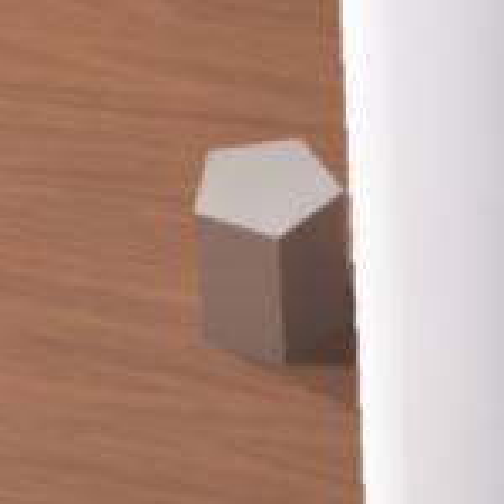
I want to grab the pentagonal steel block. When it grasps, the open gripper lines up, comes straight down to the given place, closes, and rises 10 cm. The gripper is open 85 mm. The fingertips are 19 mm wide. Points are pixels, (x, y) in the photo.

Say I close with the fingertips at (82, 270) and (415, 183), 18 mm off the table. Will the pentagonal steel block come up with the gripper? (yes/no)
yes
